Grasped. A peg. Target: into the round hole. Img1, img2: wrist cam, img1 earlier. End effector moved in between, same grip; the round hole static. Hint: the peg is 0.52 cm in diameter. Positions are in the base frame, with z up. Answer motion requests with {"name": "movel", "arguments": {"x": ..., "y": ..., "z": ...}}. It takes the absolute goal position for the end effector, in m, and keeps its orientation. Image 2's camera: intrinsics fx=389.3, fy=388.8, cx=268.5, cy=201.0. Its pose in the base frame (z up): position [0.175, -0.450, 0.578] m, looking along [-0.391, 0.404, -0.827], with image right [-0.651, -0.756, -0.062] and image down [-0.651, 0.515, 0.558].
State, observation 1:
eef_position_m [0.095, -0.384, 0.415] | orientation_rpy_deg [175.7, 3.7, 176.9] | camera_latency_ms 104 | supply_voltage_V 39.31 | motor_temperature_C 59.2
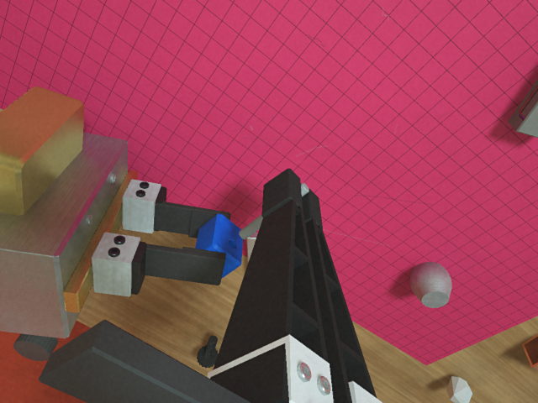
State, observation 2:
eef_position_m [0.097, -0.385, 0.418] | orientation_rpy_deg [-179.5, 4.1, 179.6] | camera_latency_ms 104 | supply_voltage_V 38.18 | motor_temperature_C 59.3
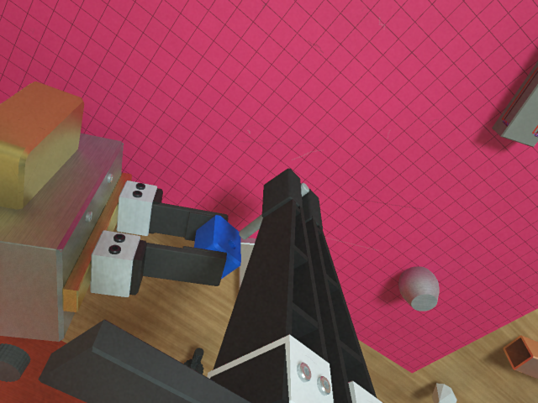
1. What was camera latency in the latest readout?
104 ms
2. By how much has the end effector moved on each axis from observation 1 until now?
[0.002, -0.001, 0.003]
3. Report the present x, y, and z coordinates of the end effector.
[0.097, -0.385, 0.418]
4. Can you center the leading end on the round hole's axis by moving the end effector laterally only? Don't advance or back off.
{"name": "movel", "arguments": {"x": 0.096, "y": -0.385, "z": 0.417}}
